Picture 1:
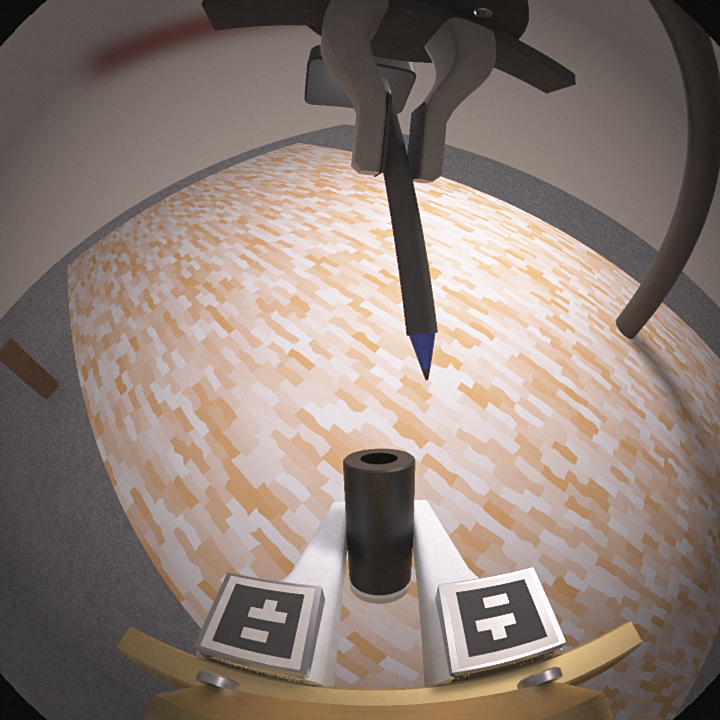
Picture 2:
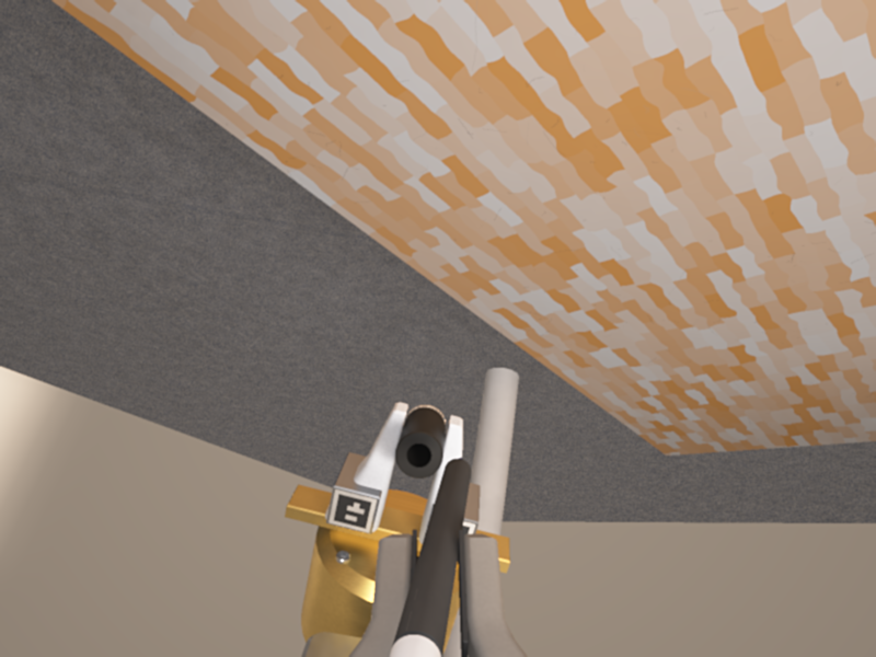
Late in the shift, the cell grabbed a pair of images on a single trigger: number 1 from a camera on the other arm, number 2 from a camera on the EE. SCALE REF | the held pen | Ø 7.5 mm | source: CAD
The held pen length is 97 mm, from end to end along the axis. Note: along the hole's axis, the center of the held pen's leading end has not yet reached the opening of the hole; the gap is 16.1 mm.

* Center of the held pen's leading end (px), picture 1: (426, 380)
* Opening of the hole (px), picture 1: (379, 458)
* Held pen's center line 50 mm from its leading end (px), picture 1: (399, 187)
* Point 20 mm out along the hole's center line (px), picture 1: (376, 365)
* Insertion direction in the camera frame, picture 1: [0.03, 1.00, -0.01]
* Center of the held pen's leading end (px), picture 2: (460, 458)
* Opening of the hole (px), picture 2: (419, 455)
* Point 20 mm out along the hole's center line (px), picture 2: (414, 477)
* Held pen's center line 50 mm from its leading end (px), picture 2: (442, 537)
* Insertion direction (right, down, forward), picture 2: [0.03, -0.11, 0.99]
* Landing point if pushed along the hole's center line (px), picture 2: (460, 441)
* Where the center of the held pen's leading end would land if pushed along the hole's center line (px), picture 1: (427, 446)
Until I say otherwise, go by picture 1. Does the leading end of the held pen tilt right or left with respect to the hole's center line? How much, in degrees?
Right, 4°
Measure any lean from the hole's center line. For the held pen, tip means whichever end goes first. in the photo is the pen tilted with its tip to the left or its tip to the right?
right
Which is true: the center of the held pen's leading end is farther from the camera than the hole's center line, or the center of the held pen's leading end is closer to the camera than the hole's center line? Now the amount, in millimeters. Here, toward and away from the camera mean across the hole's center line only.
Farther, 8.6 mm
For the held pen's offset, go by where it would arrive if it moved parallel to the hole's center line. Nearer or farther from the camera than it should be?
farther
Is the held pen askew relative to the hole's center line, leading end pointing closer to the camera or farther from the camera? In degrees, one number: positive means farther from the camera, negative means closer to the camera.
2
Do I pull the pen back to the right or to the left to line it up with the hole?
left
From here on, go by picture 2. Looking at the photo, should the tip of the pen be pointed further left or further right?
It should be pointed further left.
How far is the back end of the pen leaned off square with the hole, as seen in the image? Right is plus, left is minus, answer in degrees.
-4°
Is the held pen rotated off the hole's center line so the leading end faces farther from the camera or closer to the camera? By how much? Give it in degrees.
Closer, 1°
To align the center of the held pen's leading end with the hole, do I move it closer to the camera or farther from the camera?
Farther
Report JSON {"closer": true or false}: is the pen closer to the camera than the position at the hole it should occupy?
{"closer": true}
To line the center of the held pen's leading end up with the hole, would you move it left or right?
Left
